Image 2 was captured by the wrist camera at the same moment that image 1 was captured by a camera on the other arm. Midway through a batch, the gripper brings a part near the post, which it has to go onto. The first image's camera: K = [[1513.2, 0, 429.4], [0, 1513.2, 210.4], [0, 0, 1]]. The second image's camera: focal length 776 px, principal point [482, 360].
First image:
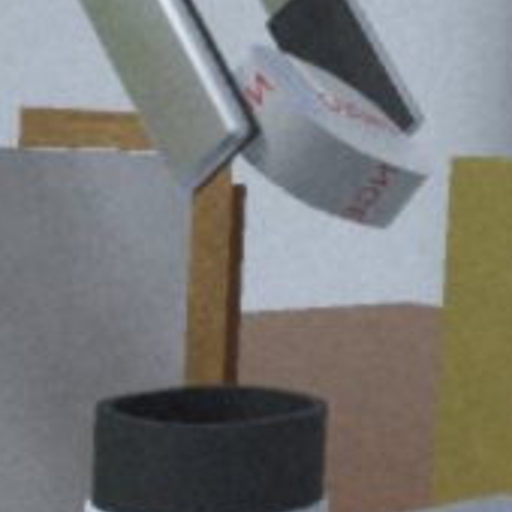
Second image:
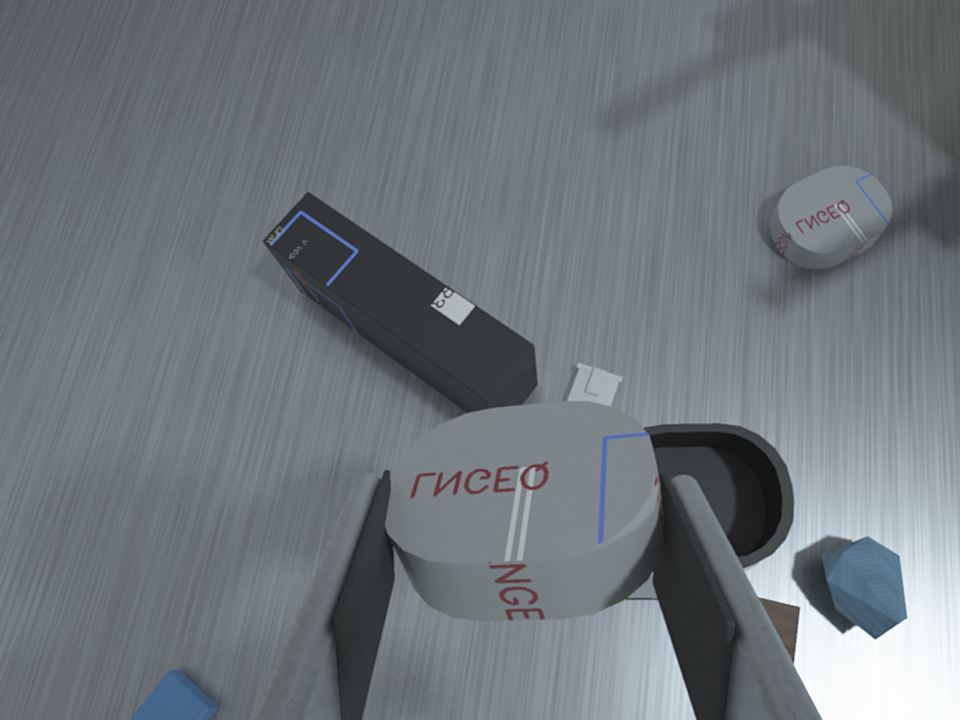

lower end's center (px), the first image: [301, 165]
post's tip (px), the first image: [214, 404]
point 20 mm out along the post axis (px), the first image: [219, 279]
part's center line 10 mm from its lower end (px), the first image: [333, 122]
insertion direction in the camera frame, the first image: [-0.05, 1.00, 0.06]
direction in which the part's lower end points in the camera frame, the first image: [-0.60, 0.76, 0.23]
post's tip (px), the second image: [697, 493]
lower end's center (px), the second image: [533, 533]
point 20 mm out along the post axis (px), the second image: [715, 474]
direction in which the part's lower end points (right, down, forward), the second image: [0.25, 0.80, 0.55]
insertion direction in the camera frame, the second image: [0.09, 0.34, 0.94]
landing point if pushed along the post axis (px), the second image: [539, 556]
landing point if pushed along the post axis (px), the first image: [291, 372]

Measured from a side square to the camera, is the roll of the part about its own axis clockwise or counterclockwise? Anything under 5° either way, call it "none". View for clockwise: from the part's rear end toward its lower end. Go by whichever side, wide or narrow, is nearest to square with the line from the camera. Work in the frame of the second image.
clockwise

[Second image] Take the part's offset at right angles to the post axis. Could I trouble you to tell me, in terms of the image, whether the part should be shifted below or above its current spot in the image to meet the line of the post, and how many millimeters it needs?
Above, 12.4 mm

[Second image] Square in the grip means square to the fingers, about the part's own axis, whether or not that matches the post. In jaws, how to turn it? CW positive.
-8°

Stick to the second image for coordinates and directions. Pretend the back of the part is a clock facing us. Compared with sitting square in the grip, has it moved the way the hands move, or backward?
It has moved the way the hands move, 8°.

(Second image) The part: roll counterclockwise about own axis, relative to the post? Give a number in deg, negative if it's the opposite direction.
-2

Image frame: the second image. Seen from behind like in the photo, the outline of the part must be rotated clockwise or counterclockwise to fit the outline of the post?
counterclockwise

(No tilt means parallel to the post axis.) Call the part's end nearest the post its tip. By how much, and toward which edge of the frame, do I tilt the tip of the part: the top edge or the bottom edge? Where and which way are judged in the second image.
35° toward the top edge

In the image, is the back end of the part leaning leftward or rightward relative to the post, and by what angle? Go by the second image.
Leftward, 10°

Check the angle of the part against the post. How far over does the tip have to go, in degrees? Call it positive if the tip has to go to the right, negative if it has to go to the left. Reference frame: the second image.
-10°
